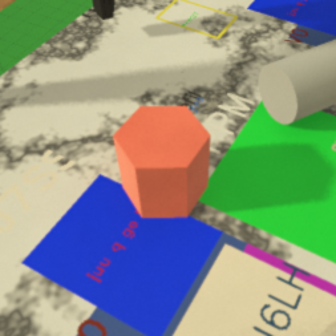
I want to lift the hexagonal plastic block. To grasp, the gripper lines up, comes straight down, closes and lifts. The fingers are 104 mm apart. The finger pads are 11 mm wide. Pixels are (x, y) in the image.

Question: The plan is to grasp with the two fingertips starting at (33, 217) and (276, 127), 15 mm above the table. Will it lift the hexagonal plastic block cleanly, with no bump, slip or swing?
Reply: Yes
